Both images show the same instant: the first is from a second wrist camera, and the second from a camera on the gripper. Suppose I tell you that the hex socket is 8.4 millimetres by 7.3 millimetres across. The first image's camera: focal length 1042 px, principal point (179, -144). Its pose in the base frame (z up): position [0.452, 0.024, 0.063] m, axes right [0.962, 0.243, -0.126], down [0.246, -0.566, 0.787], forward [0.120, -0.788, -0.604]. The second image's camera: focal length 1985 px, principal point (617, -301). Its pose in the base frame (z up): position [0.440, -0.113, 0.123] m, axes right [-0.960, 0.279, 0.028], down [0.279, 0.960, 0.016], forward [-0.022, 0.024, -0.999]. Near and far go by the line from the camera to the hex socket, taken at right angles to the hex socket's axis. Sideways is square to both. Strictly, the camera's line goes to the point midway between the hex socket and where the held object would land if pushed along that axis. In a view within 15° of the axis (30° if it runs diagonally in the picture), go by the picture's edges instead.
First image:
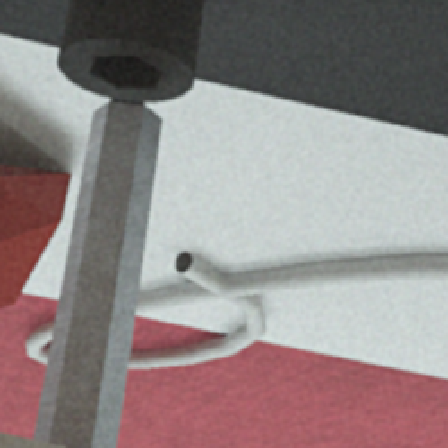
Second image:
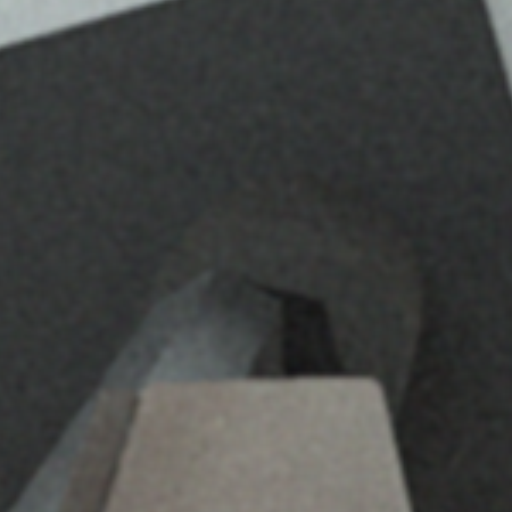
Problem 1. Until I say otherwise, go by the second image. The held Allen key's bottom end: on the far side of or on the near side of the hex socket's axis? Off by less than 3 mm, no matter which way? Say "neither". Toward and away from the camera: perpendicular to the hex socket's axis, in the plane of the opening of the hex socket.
neither
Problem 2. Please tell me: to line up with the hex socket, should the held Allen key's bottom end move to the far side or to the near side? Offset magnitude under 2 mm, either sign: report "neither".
neither
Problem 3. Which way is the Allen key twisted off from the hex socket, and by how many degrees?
Clockwise, 15.5°
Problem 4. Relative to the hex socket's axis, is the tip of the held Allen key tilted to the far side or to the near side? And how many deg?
far side, 0.4 deg
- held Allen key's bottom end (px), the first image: (128, 111)
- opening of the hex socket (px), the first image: (125, 72)
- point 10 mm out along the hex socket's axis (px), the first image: (110, 160)
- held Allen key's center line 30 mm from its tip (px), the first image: (79, 414)
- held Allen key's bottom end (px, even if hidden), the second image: (220, 336)
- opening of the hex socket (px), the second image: (269, 358)
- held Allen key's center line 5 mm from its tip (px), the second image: (202, 368)
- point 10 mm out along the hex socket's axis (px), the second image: (240, 427)
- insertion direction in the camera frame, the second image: [-0.03, -0.02, 1.00]
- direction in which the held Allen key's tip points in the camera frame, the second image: [-0.02, 0.00, 1.00]
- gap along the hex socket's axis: 3.1 mm
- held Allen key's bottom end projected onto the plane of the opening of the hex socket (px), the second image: (229, 317)
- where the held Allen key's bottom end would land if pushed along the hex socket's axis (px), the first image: (133, 85)
